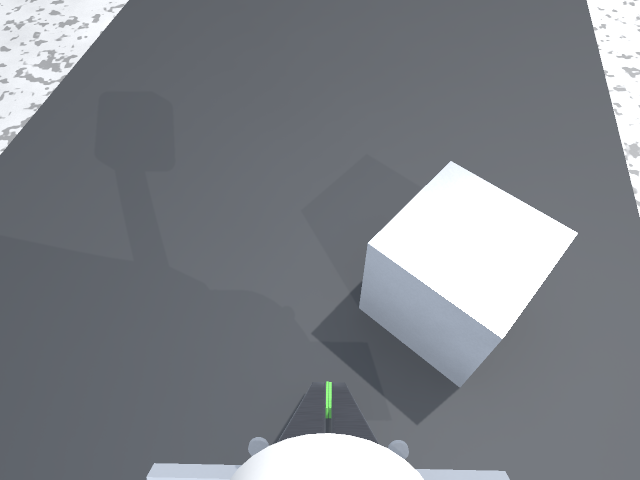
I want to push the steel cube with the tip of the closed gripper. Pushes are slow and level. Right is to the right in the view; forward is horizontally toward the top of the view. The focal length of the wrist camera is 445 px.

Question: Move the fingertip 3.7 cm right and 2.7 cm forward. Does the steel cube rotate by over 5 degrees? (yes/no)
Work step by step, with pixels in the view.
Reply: The push goes from (328, 386) to (414, 322).
In the view, it goes mostly right.
The center of mass is at (455, 275). Projected to the push's height, it's at (444, 297).
The push's line passes through the center of mass.
Pushing right, through the center of mass, slides it with almost no turn.
Answer: no

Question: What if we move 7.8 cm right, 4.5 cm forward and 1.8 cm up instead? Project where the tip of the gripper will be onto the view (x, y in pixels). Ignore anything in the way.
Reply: (517, 263)

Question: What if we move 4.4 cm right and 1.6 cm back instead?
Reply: (446, 429)

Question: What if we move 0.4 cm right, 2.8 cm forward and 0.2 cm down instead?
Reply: (337, 321)
